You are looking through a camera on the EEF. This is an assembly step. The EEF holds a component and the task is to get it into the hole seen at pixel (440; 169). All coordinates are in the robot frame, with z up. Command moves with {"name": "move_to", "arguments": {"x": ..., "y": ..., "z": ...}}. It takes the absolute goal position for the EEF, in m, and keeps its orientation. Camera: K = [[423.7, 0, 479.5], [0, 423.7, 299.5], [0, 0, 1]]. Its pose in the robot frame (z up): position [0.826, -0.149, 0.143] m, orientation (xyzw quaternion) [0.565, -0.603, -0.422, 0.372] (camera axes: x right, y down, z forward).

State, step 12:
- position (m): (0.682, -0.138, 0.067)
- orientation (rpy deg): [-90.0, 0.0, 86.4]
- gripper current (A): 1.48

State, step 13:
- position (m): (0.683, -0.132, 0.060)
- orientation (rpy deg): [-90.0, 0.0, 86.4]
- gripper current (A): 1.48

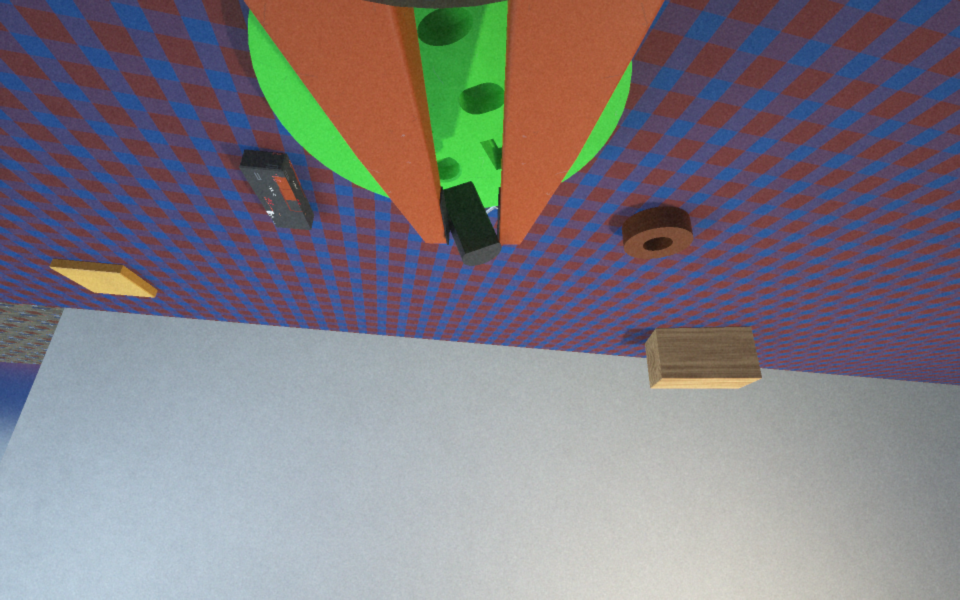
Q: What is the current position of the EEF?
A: (0.683, -0.132, 0.060)
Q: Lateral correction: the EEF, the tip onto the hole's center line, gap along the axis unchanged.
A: {"name": "move_to", "arguments": {"x": 0.674, "y": -0.123, "z": 0.060}}
